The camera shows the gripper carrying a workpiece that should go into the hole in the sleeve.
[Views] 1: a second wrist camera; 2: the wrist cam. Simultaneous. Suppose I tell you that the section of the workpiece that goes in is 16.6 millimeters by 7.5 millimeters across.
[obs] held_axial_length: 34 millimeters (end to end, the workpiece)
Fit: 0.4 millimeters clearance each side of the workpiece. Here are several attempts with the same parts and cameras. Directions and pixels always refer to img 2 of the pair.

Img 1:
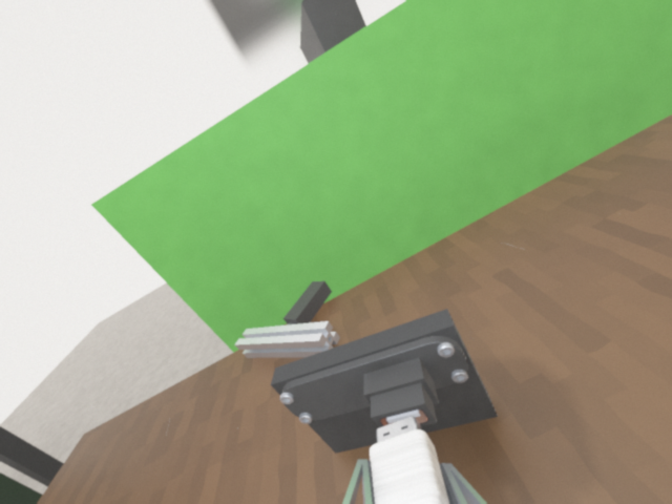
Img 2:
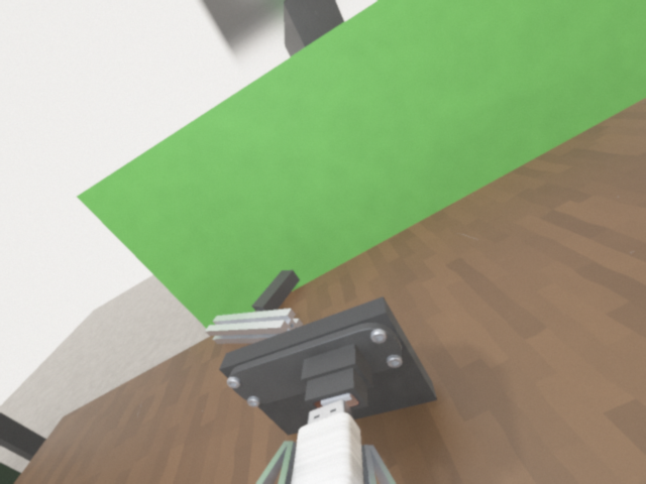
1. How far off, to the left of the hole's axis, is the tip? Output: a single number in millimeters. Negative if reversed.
2.3
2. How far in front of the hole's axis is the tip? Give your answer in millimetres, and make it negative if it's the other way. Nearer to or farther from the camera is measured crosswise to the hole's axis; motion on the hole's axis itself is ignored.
-0.6
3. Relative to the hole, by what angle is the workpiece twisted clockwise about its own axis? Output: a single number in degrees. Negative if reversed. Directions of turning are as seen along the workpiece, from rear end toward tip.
-1
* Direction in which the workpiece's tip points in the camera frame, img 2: [0.06, -0.33, 0.94]

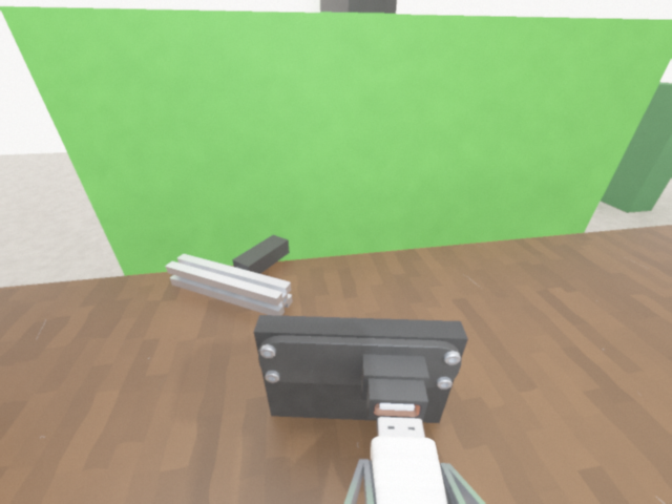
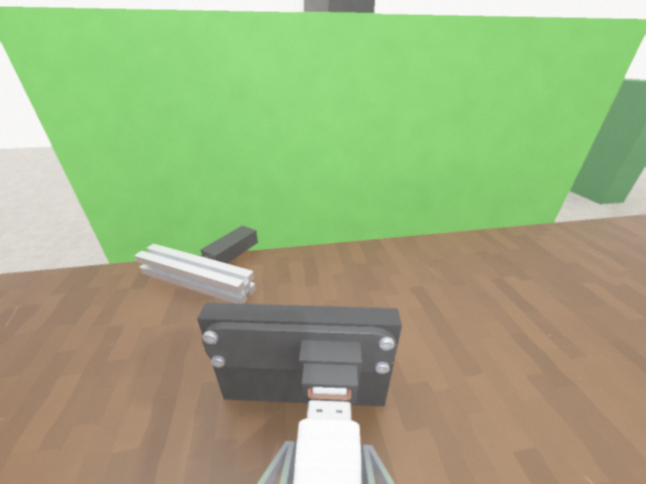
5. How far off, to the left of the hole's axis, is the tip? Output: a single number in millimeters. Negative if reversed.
0.0
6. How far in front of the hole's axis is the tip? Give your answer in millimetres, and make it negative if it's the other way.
0.0
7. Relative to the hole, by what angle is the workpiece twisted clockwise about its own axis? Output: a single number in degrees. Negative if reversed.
0
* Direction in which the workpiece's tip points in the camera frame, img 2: [0.04, -0.54, 0.84]

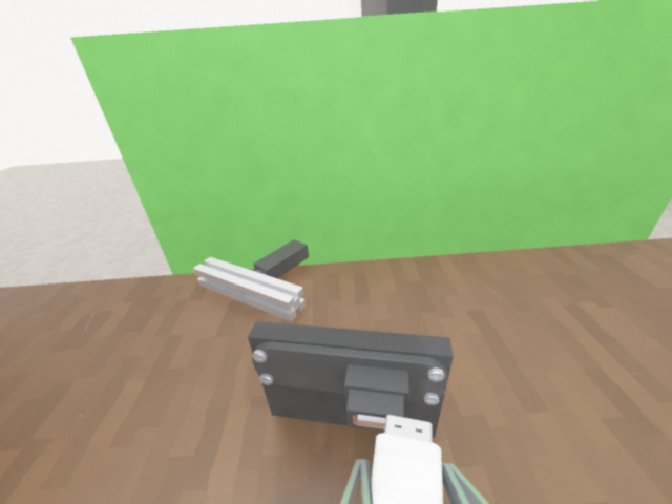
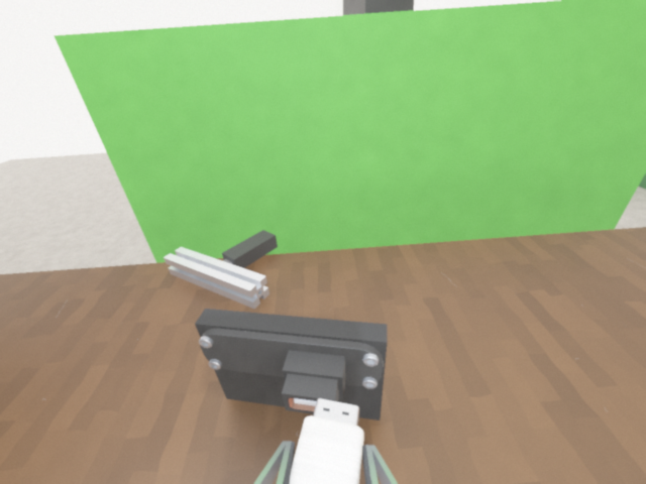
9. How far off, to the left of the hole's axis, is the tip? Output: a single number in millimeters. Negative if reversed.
-11.6
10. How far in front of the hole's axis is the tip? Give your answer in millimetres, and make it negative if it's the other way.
8.4
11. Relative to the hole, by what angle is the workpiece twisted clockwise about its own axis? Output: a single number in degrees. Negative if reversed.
-1
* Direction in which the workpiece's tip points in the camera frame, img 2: [0.23, -0.56, 0.80]

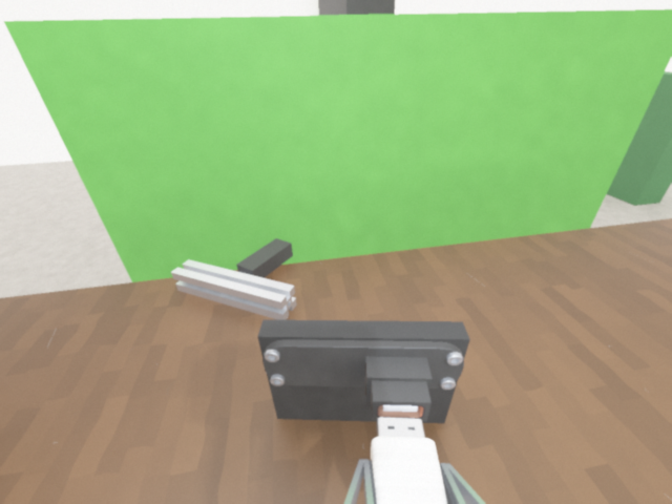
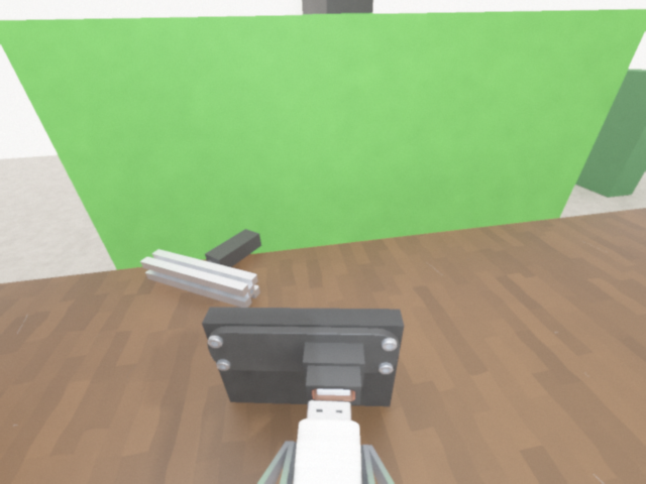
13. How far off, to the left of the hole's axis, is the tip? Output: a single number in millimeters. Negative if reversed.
1.6
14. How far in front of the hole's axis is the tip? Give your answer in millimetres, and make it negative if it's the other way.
1.7
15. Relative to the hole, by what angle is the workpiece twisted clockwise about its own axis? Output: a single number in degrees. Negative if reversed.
2
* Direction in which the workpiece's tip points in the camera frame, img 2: [0.04, -0.54, 0.84]
